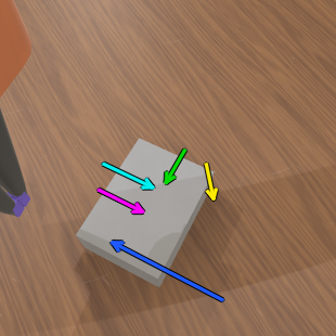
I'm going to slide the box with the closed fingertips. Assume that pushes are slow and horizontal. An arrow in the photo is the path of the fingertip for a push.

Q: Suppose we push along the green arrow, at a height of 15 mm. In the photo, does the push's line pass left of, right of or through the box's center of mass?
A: Through it

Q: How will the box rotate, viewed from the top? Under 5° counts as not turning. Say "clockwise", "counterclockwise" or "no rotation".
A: no rotation
